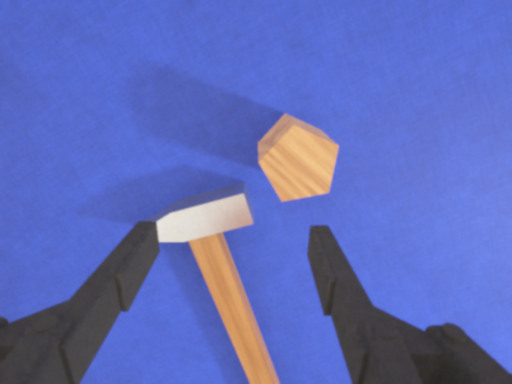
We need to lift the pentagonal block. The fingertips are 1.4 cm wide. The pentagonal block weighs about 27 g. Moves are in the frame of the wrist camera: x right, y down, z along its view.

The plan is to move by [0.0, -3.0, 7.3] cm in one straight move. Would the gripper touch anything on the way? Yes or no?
Yes

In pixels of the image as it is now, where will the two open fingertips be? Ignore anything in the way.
[196, 173] and [288, 175]

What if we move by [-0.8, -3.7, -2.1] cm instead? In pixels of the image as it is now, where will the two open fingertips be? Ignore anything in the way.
[112, 133] and [294, 138]

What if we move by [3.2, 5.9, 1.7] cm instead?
[241, 361] and [371, 363]

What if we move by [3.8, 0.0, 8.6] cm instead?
[255, 217] and [341, 219]

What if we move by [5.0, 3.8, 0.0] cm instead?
[286, 332] and [435, 335]

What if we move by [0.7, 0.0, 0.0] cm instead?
[176, 236] and [325, 240]

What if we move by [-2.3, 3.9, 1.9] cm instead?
[122, 314] and [251, 317]

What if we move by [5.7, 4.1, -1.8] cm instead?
[313, 367] and [487, 371]

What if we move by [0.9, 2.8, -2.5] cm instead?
[159, 339] and [349, 343]
